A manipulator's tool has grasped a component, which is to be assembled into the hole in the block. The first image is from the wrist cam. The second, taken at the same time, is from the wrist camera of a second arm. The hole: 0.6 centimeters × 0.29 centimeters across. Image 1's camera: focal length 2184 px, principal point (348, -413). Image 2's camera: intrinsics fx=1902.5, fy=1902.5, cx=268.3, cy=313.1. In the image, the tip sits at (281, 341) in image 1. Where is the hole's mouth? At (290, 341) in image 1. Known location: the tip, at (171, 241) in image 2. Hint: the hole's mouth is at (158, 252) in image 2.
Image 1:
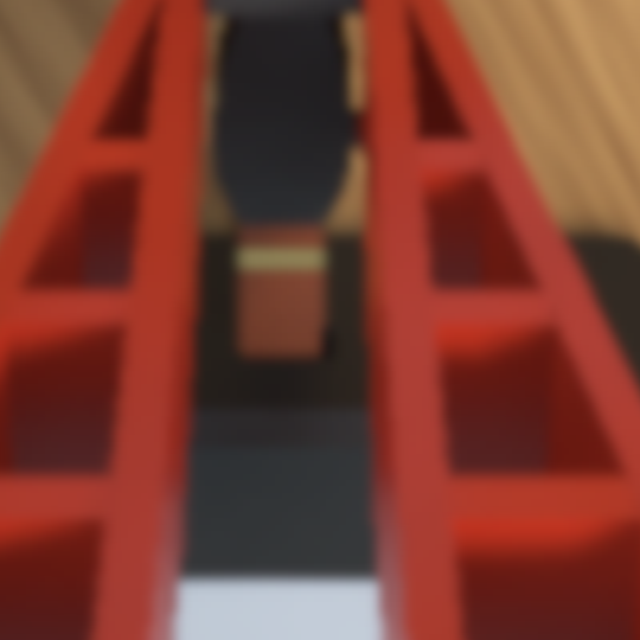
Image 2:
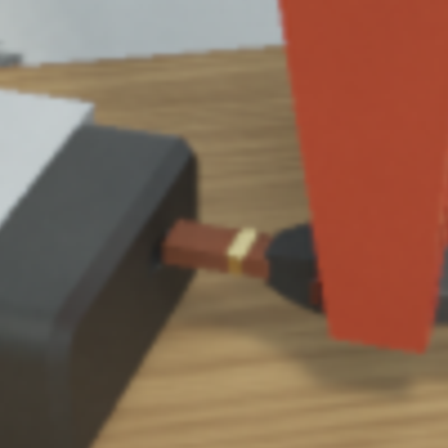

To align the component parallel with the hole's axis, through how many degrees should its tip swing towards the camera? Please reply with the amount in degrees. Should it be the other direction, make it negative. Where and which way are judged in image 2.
0
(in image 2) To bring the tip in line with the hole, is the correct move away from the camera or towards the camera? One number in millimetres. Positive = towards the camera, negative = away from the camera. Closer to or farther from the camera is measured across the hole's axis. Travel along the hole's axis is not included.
-0.2
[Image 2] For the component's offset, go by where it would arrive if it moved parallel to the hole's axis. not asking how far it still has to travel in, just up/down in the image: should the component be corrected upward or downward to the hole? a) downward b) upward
a
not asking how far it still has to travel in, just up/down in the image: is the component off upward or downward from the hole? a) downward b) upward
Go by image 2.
b
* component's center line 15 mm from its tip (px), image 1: (282, 171)
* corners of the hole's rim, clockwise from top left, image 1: (248, 327), (332, 326), (332, 356), (247, 356)
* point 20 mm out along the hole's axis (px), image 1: (293, 113)
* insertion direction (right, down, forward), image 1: [-0.02, 0.91, 0.42]
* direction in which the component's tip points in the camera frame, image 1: [-0.02, 0.91, 0.42]
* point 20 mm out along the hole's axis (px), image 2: (327, 279)
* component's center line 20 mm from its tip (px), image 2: (340, 268)
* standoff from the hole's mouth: 1.3 mm
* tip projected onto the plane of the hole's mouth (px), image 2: (160, 239)
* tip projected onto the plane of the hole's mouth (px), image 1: (280, 355)
